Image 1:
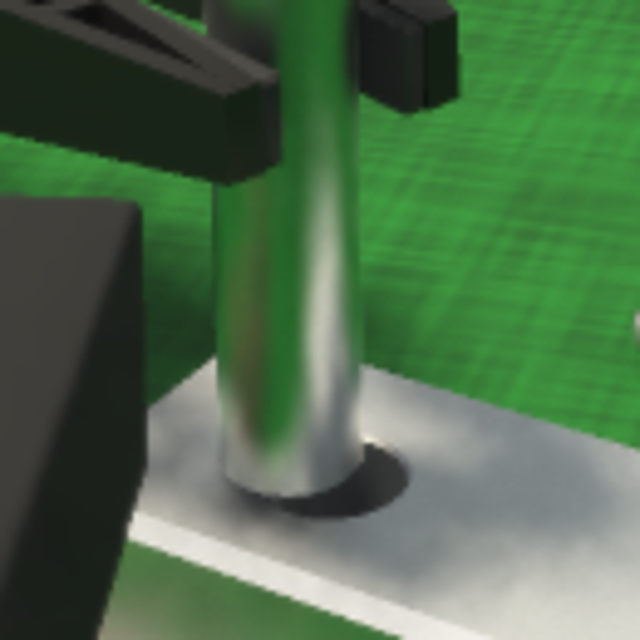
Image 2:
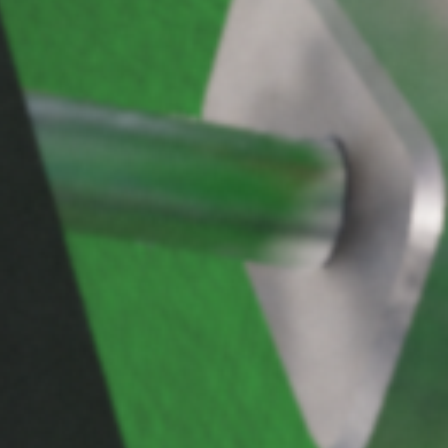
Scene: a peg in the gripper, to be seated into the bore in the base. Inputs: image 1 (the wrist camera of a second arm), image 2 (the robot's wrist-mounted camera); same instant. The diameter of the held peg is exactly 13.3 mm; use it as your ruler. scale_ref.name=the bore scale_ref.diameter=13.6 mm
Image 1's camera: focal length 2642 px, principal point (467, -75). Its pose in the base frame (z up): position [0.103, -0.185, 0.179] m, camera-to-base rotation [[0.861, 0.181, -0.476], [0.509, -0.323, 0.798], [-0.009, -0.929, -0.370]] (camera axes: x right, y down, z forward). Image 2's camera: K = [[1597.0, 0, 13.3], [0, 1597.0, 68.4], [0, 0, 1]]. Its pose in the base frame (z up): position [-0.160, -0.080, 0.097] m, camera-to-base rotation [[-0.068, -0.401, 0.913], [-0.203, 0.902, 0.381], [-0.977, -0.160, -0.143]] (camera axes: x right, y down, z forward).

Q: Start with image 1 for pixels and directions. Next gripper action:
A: Move the peg 3.9 mm to the right and 1.0 mm toward the viewer. Then slide it straight in.
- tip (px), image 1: (290, 454)
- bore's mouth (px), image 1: (333, 474)
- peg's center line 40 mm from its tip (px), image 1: (282, 69)
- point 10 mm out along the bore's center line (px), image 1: (330, 382)
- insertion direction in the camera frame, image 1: [0.01, 0.93, 0.37]
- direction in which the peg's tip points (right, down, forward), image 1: [-0.01, 0.92, 0.38]
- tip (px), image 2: (319, 206)
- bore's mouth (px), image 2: (323, 203)
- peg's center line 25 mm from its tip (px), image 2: (78, 165)
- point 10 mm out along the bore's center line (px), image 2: (230, 189)
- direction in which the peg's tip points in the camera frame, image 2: [0.98, 0.17, 0.12]
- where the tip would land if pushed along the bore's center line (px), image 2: (336, 209)
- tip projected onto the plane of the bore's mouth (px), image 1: (291, 470)
